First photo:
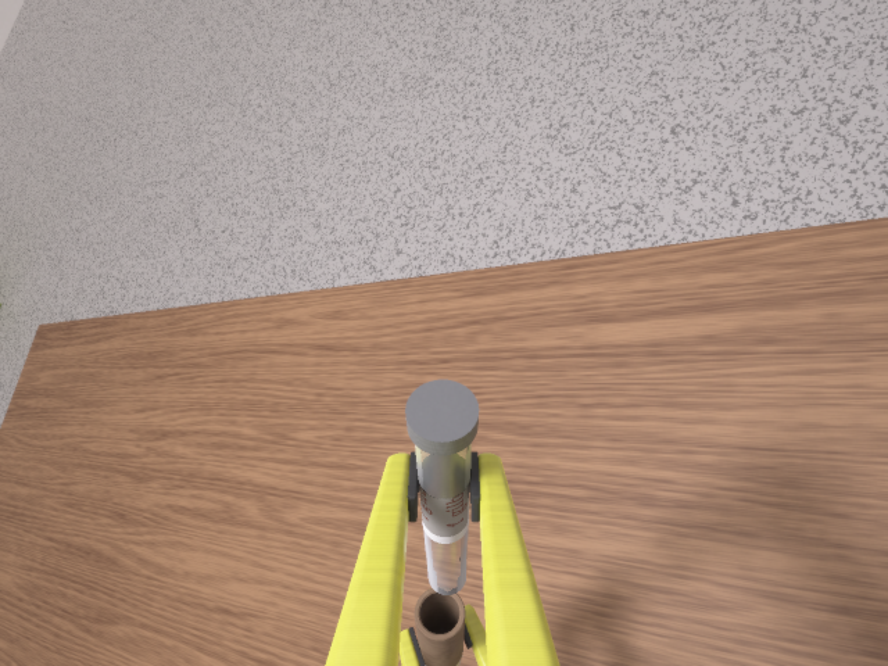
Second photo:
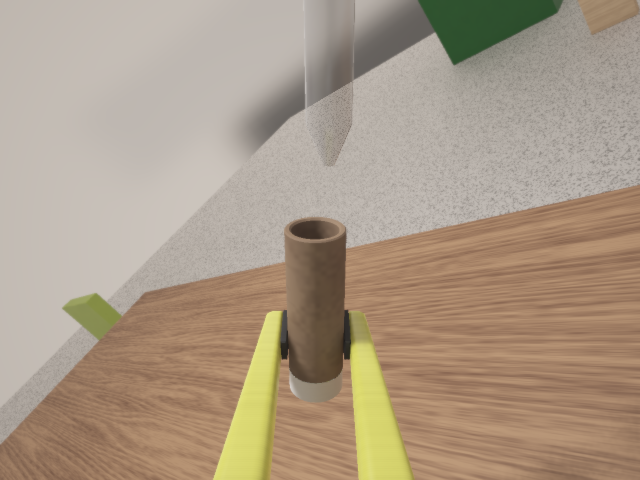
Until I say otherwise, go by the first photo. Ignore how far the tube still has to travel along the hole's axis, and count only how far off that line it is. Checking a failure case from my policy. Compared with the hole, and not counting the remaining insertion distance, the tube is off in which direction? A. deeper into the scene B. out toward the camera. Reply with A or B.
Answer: A
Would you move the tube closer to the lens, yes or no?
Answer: Yes
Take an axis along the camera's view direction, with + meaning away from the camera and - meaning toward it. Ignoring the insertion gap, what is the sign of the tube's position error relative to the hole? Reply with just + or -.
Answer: +
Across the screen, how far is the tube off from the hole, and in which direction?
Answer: 3.0 mm to the right
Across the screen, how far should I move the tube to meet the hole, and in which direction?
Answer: 3.0 mm to the left
